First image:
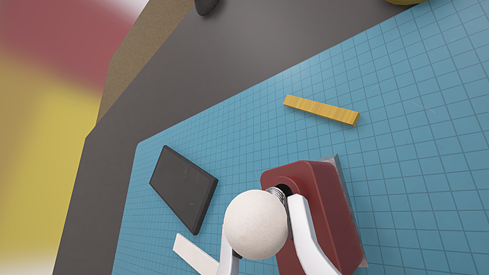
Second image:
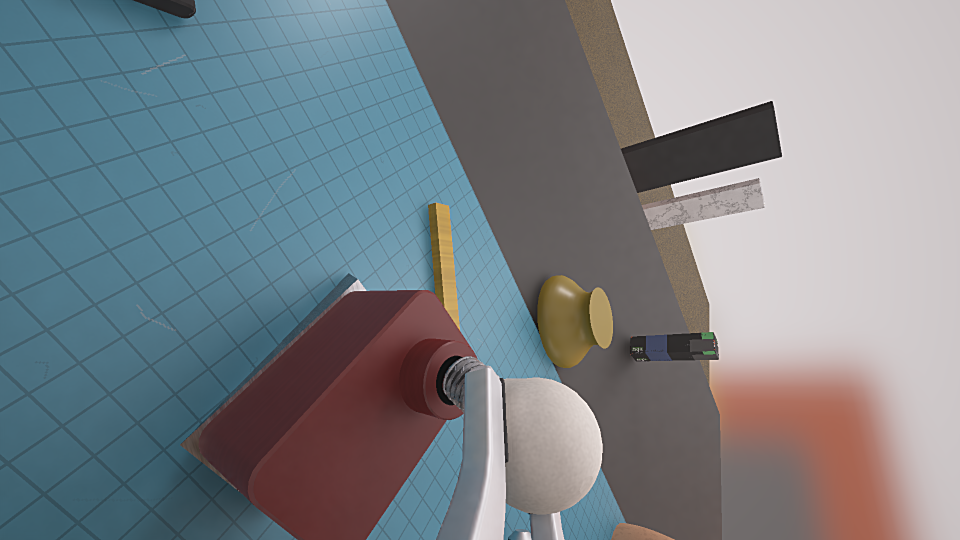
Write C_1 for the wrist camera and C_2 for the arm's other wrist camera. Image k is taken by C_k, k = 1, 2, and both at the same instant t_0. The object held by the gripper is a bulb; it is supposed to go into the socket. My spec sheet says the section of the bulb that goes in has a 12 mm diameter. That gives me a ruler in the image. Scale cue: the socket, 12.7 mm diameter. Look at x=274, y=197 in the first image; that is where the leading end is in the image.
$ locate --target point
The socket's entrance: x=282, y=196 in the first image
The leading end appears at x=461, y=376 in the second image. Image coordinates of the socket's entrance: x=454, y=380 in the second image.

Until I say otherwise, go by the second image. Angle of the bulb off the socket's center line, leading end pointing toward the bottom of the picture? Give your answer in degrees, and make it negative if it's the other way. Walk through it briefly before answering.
Leading end at x=461, y=376
30 mm back along its center line: x=547, y=451
If it were straight, that would be at x=563, y=395
The difference has a component of 57.8 px toward the bottom of the picture
At about 5.24 px/mm, that's 57.8 / 5.24 = 11.0 mm
Its back end leans asin(11.0 / 30) = 22° that way, so its leading end points toward the top of the picture
Answer: -22
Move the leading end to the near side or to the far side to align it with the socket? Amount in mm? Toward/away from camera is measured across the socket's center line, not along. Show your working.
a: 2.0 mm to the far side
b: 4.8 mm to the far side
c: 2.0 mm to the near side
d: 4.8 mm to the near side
The second image: leading end at x=461, y=376, socket at x=454, y=380
The first image: leading end at x=274, y=197, socket at x=282, y=196
Let g be the gap along the axis, d the offset away from the second image's camera, and s the offset downward in the second image
s ≈ -1.2 mm
In the second image it looks 1.4 mm out along the axis: 0.69 g + 0.72 d + 0.01 s = 1.4
In the first image it looks 4.1 mm out along the axis: 0.52 g - 0.7 d - 0.48 s = 4.1
Solving: g = 4.1 mm, d = -2.0 mm
Answer: a
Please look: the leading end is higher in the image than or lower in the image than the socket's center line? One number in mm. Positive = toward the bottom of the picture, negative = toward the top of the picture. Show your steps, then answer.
Leading end at x=461, y=376, socket at x=454, y=380
Gap along the axis ≈ 4.1 mm
Pushed straight in, it lands at x=450, y=374
Its miss has a component of 4.7 px toward the top of the picture
Scale that way ≈ 3.99 px/mm
Offset = 4.7 / 3.99 = 1.2 mm
Answer: -1.2
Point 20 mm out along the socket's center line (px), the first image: x=259, y=200
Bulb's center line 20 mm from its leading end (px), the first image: x=261, y=215
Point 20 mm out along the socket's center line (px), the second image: x=514, y=392
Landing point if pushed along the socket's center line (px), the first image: x=278, y=197
